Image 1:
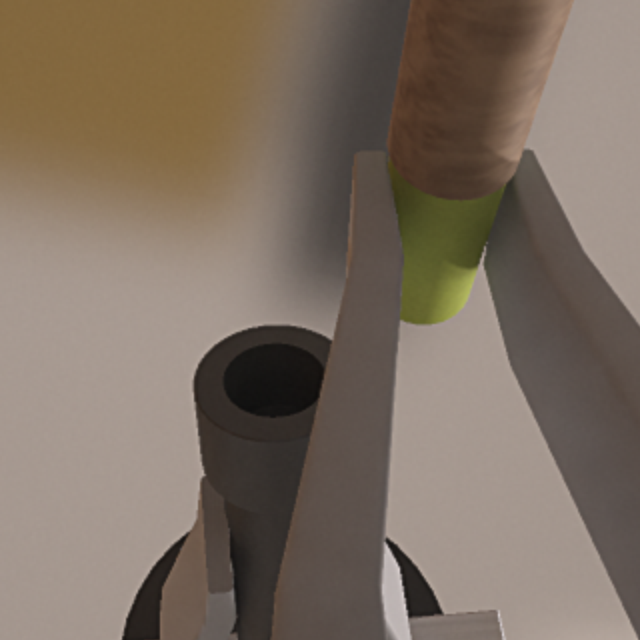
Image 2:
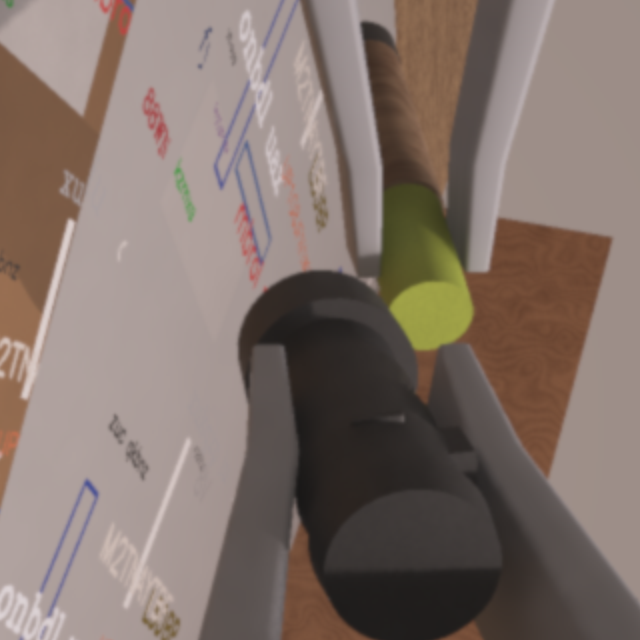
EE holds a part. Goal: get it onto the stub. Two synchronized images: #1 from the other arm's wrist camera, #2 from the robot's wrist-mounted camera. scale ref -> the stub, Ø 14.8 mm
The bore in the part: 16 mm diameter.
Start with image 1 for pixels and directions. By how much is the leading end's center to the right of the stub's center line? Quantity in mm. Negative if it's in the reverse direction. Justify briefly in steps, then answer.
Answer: Leading end at [274, 379], stub at [419, 279]
Gap along the axis ≈ 16.7 mm
Pushed straight on, it lands at [276, 329]
Its miss has a component of 133.2 px left
Scale that way ≈ 6.97 px/mm
Offset = 133.2 / 6.97 = 19.1 mm
Answer: -19.1
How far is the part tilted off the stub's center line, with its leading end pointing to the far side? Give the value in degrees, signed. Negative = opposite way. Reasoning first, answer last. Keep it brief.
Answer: Leading end at [274, 379]
30 mm back along its center line: [281, 504]
If it were straight, that would be at [270, 451]
The difference has a component of 53.9 px to the near side
At about 5.55 px/mm, that's 53.9 / 5.55 = 9.7 mm
Its back end leans asin(9.7 / 30) = 19° that way, so its leading end points to the far side
Answer: +19
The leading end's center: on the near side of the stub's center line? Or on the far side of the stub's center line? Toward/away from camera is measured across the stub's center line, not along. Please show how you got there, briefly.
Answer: Image 1: leading end at [274, 379], stub at [419, 279]
Image 2: leading end at [316, 346], stub at [429, 316]
Let g be the gap along the axis, d the offset away from image 1's camera, and s the offset to the right in image 1
s ≈ -19.1 mm
In image 1 it looks 20.4 mm out along the axis: 0.51 g - 0.85 d - 0.09 s = 20.4
In image 2 it looks -0.1 mm out along the axis: 0.62 g + 0.78 d + 0.06 s = -0.1
Solving: g = 16.7 mm, d = -11.9 mm
Answer: Near side
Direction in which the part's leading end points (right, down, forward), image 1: [-0.07, -0.80, -0.59]
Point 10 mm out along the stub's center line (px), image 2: [438, 352]
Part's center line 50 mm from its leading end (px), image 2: [372, 476]
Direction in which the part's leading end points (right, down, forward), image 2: [0.01, -0.37, 0.93]
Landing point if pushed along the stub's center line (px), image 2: [308, 286]
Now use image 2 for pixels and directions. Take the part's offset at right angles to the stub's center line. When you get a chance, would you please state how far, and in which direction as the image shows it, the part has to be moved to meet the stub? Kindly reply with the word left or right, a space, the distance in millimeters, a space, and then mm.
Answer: right 19.1 mm
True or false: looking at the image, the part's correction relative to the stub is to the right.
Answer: True
